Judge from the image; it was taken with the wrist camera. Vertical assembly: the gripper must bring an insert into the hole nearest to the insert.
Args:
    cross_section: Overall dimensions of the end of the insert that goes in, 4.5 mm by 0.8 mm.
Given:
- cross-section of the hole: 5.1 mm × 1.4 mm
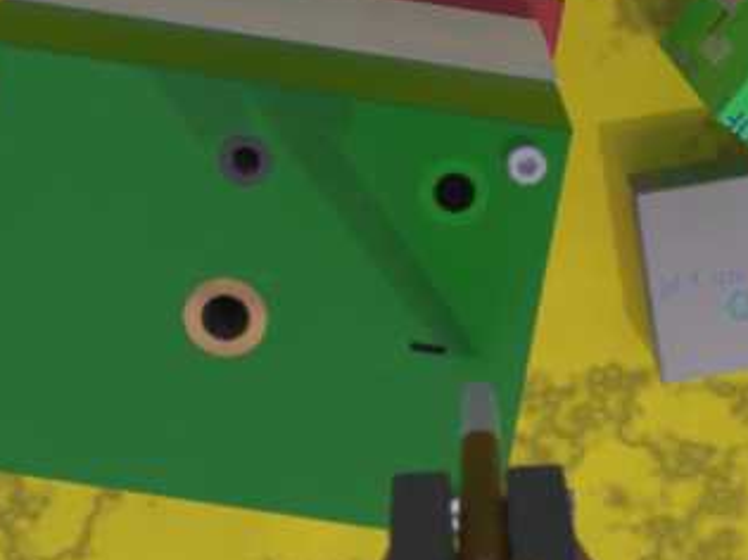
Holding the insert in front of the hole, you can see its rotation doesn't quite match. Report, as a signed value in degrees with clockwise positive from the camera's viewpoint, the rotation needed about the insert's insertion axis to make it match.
+13 degrees

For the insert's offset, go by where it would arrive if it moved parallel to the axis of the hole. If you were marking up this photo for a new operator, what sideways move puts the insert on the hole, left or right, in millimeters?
Left, 7 mm

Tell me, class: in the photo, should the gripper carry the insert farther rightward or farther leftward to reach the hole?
It should carry it farther leftward.

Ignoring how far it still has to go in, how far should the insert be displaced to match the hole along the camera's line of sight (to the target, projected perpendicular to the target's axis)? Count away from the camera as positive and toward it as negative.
-4 mm

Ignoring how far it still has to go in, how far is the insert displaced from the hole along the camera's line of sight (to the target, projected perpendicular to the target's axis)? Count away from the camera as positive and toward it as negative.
+4 mm
